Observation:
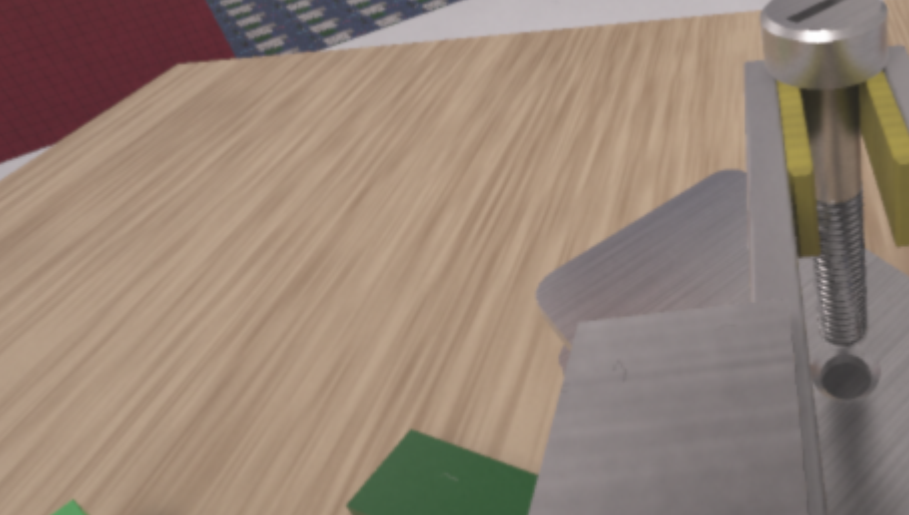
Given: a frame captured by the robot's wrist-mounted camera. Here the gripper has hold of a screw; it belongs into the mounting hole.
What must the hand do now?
It's lined up and straight, so slide it straight in.

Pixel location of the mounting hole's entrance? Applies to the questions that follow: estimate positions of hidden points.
(845, 370)

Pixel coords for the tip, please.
(843, 329)

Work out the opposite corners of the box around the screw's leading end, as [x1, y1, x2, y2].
[818, 309, 867, 349]

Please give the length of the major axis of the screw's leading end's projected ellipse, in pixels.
49 px

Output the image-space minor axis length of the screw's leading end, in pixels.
40 px

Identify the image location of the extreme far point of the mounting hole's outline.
(844, 348)

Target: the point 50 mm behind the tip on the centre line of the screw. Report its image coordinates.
(825, 46)

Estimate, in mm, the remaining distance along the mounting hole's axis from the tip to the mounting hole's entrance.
10 mm

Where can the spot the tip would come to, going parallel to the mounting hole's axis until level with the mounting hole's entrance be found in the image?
(845, 371)

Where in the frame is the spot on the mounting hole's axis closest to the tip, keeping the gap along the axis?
(842, 328)
